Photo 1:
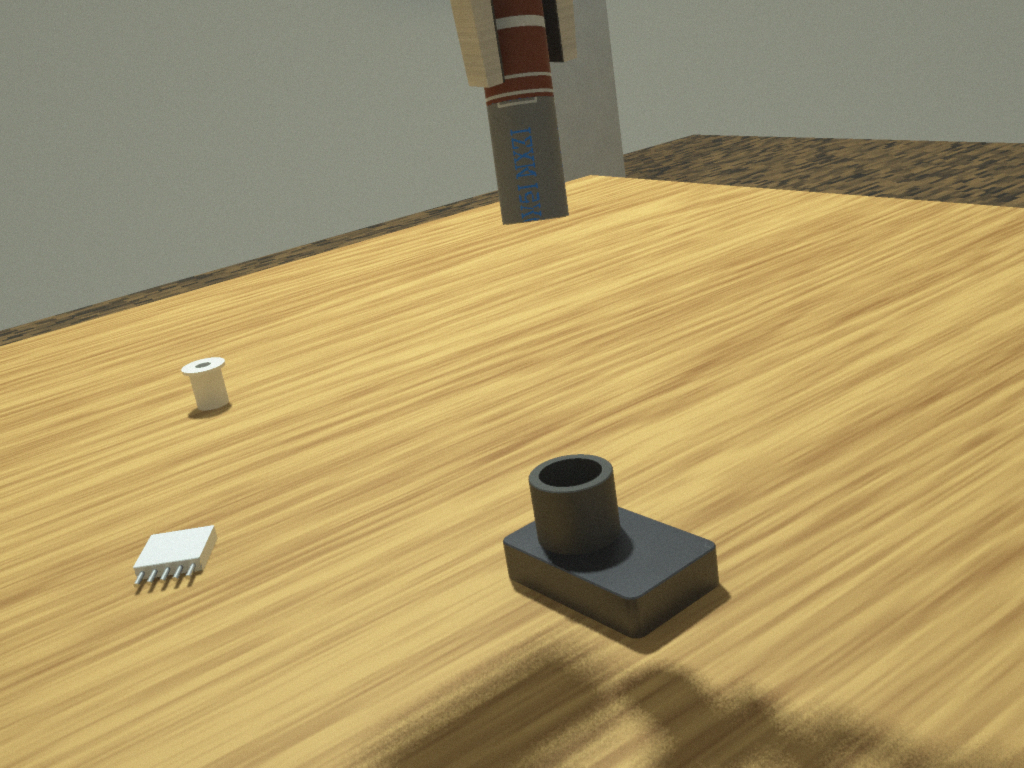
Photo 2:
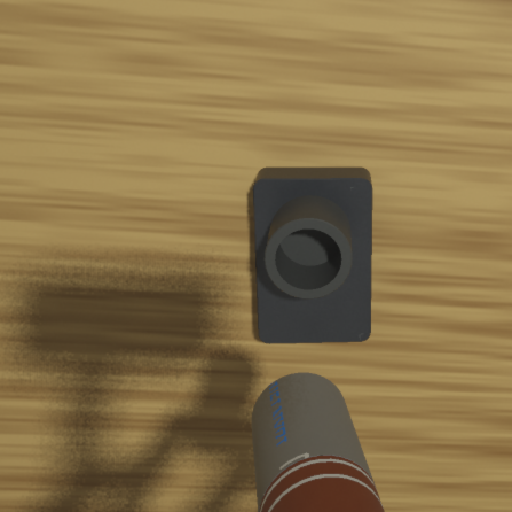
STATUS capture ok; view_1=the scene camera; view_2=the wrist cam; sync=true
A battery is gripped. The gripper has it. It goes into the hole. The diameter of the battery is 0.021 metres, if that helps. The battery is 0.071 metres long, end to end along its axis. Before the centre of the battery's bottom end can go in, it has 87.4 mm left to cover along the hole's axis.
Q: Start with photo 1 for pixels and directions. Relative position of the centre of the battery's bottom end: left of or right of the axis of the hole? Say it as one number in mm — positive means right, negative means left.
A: 0.6
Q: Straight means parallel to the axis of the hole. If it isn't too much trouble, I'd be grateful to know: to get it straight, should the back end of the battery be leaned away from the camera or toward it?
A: Toward
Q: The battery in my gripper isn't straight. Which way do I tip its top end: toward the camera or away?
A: Toward the camera.
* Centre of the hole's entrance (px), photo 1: (570, 472)
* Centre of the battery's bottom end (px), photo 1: (535, 220)
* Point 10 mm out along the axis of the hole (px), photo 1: (566, 445)
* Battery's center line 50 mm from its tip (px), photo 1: (514, 57)
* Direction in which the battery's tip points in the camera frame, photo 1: [0.14, 0.98, 0.15]
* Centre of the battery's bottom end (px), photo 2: (299, 417)
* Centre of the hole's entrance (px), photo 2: (308, 259)
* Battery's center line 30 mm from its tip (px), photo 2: (315, 491)
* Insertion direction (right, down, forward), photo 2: [-0.09, -0.30, 0.95]
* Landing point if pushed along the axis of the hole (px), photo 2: (311, 259)
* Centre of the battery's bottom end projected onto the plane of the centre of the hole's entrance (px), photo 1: (571, 471)
